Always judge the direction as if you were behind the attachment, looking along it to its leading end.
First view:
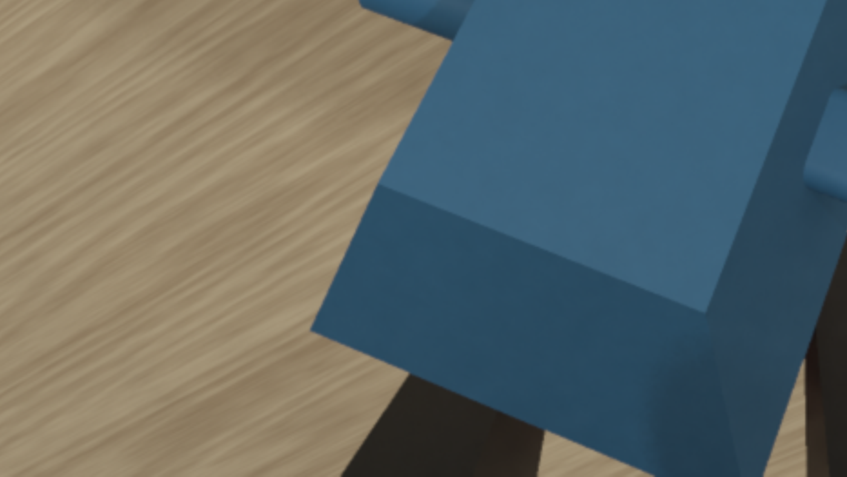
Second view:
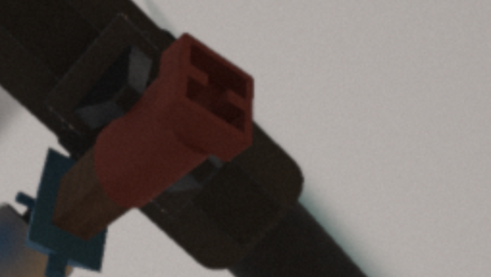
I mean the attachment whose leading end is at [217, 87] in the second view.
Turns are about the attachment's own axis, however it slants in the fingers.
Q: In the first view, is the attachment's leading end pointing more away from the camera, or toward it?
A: away
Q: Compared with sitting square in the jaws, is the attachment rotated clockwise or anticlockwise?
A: clockwise
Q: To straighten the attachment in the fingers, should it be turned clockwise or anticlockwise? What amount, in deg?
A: 19 deg anticlockwise
